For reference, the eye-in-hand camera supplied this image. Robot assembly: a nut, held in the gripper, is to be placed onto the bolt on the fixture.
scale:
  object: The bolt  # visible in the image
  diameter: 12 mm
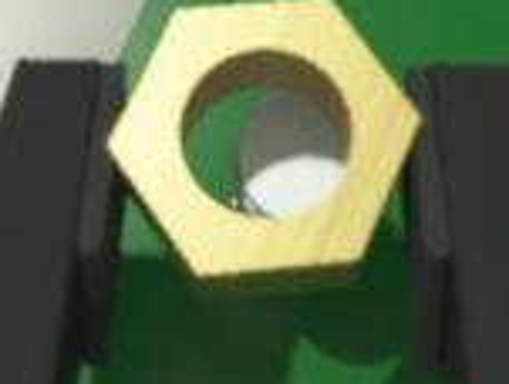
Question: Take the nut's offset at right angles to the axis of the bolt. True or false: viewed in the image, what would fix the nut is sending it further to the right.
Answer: True
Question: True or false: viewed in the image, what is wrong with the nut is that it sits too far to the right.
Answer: False
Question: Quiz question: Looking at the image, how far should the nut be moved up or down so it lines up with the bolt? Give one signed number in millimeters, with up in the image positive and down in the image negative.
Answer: +1.6 mm
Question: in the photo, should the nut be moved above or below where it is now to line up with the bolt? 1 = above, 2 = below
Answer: 1
